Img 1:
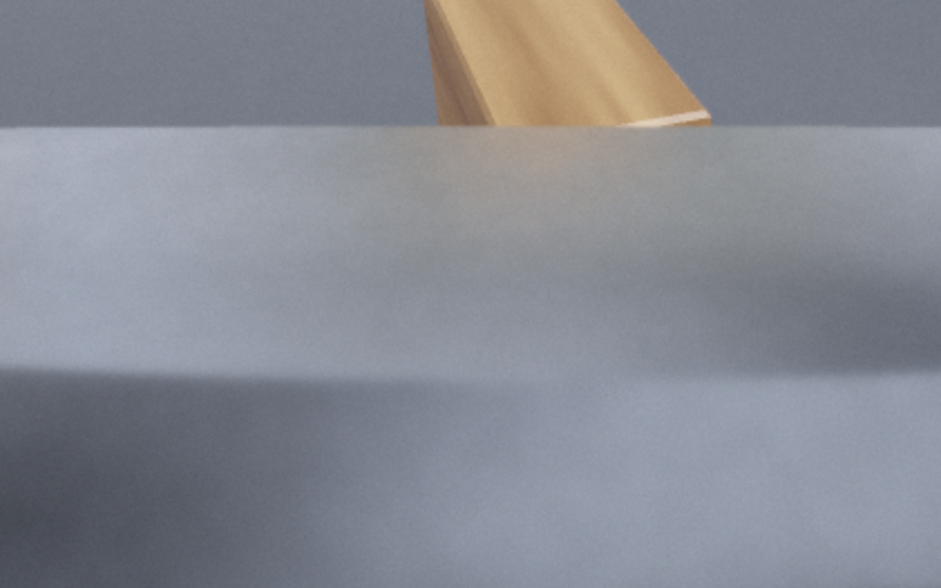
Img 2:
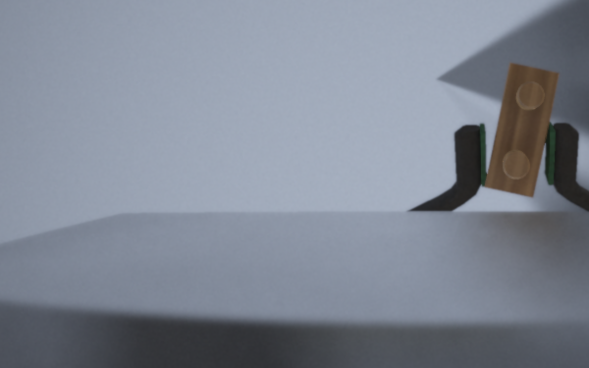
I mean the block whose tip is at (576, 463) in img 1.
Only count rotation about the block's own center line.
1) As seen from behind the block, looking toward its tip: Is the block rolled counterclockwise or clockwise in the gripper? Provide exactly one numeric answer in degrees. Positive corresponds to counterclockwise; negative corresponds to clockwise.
13

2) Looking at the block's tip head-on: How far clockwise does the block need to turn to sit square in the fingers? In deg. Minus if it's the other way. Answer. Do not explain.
-13

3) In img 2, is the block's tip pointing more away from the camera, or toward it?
Toward

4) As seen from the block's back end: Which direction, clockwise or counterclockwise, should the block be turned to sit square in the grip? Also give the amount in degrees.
13° clockwise

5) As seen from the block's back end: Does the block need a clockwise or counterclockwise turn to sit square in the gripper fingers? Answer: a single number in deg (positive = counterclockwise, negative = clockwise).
-13
